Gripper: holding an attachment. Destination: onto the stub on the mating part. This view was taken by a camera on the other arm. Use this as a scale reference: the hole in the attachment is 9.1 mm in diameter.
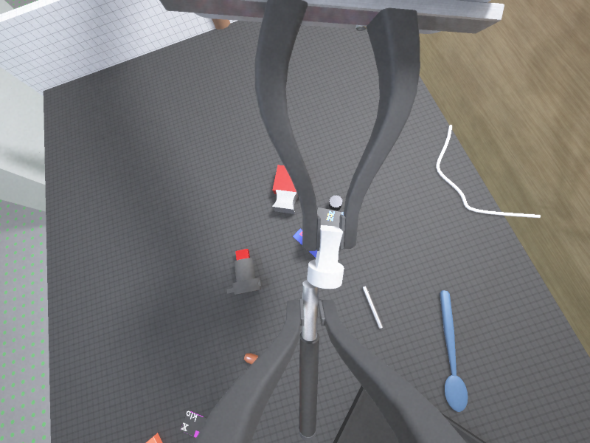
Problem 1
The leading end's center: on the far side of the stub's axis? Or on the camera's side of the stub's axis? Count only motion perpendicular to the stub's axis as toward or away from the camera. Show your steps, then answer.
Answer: Leading end at [324, 280], stub at [310, 283]
Gap along the axis ≈ 1.1 mm
Pushed straight on, it lands at [324, 282]
Its miss has a component of 1.9 px away from the camera
Scale that way ≈ 1.02 px/mm
Offset = 1.9 / 1.02 = 1.9 mm
=> far side
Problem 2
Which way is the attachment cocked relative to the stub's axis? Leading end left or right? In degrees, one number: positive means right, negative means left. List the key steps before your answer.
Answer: Leading end at [324, 280]
20 mm back along its center line: [328, 244]
If it were straight, that would be at [325, 245]
The difference has a component of 2.9 px right
At about 1.99 px/mm, that's 2.9 / 1.99 = 1.5 mm
Its back end leans asin(1.5 / 20) = 4° that way, so its leading end points left
=> -4
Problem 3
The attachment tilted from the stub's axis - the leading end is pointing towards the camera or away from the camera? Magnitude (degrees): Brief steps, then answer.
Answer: Leading end at [324, 280]
20 mm back along its center line: [328, 244]
If it were straight, that would be at [325, 245]
The difference has a component of 1.3 px away from the camera
At about 0.76 px/mm, that's 1.3 / 0.76 = 1.7 mm
Its back end leans asin(1.7 / 20) = 5° that way, so its leading end points towards the camera
=> towards, 5°
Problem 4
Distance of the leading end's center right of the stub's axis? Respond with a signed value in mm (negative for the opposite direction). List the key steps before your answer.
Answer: Leading end at [324, 280], stub at [310, 283]
Gap along the axis ≈ 1.1 mm
Pushed straight on, it lands at [324, 282]
Its miss has a component of 13.5 px right
Scale that way ≈ 1.91 px/mm
Offset = 13.5 / 1.91 = 7.1 mm
=> 7.1
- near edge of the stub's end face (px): [310, 288]
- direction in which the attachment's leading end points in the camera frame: [-0.08, 0.97, 0.22]
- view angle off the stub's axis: 58°
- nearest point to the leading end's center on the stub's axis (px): [310, 281]
